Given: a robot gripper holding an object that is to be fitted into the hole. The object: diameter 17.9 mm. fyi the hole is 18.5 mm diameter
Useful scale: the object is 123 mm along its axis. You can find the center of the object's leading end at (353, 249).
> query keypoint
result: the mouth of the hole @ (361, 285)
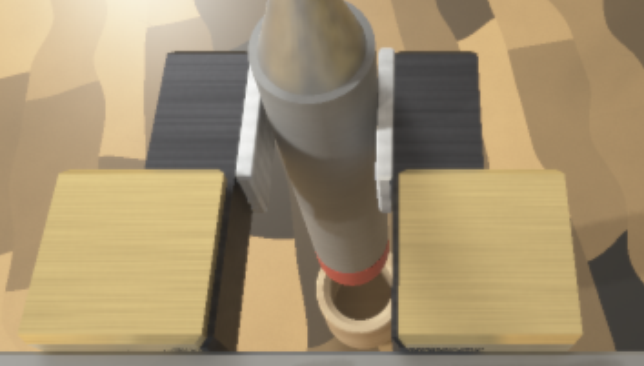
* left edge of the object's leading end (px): (321, 249)
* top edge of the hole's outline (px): (362, 253)
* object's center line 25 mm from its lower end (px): (347, 217)
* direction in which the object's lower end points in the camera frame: [0.00, 0.54, 0.84]
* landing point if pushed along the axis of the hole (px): (361, 285)
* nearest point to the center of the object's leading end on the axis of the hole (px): (353, 249)
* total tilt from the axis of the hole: 0°
